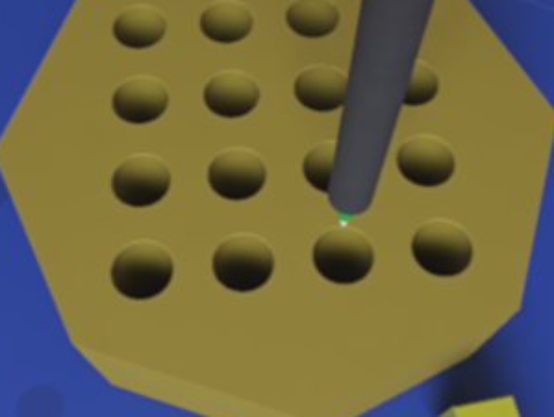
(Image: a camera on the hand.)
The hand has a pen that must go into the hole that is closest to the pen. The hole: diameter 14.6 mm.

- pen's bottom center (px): (343, 223)
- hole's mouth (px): (343, 254)
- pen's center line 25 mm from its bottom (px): (357, 163)
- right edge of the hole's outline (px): (373, 262)
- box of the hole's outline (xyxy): [312, 227, 373, 283]
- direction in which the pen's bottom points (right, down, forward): [-0.01, 0.39, 0.92]
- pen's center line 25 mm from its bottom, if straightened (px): (357, 163)
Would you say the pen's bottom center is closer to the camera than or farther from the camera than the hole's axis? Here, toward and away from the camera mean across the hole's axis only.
closer
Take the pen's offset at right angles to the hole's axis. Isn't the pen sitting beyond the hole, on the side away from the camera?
No
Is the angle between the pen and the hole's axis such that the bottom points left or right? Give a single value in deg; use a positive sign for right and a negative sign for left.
0
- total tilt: 0 degrees
